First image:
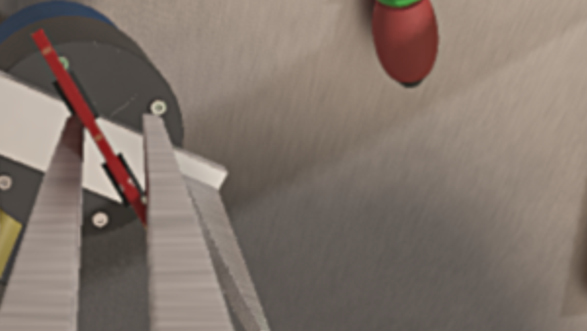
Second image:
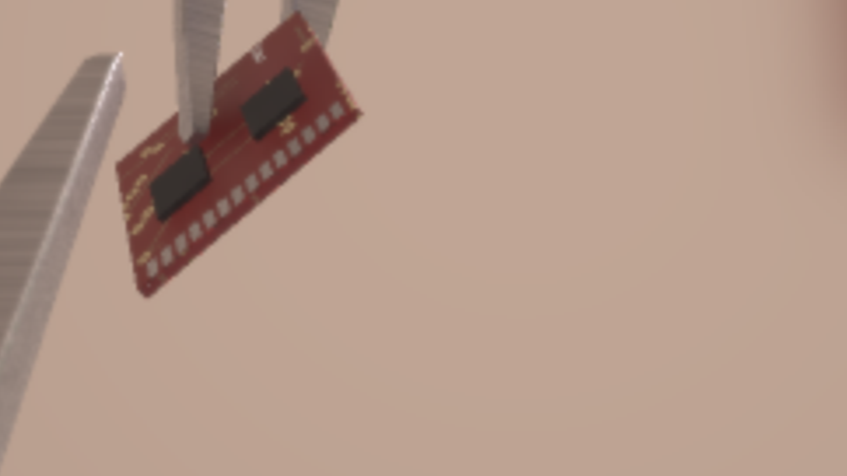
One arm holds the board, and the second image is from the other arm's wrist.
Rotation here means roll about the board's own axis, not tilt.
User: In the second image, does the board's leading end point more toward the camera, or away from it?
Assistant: Toward

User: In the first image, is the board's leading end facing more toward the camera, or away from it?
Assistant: Away

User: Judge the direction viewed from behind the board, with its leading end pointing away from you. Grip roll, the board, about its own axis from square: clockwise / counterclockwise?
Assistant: Counterclockwise

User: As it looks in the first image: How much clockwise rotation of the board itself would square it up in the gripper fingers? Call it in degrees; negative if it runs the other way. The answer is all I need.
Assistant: 31
